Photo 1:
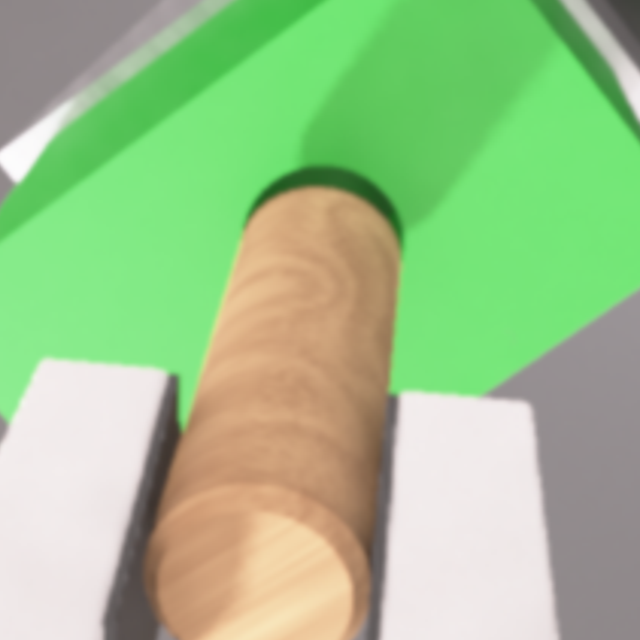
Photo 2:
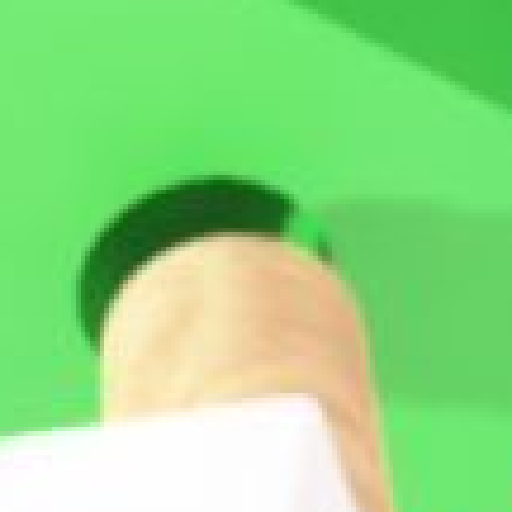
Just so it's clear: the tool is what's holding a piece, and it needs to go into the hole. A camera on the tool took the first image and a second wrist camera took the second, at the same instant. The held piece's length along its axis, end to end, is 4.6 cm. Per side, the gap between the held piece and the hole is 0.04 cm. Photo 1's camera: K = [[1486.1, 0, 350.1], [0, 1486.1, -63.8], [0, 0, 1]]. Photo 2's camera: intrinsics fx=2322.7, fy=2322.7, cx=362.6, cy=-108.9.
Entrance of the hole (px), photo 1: (323, 242)
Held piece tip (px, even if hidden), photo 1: (321, 256)
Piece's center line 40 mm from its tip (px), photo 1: (266, 532)
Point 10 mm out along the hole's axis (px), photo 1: (317, 284)
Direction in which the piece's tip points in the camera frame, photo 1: [0.08, -0.29, 0.95]
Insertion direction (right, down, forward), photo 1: [0.03, -0.19, 0.98]
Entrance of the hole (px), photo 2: (205, 286)
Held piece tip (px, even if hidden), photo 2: (232, 333)
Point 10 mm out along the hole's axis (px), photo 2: (230, 383)
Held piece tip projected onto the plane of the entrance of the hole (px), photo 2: (218, 282)
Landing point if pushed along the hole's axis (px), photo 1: (323, 234)
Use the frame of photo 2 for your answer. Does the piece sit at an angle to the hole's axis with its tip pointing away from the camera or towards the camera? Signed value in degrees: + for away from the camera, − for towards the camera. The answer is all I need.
2
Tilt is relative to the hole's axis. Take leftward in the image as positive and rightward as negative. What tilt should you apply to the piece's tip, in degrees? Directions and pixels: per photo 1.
2°
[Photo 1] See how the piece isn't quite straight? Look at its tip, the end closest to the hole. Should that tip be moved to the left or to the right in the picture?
Left
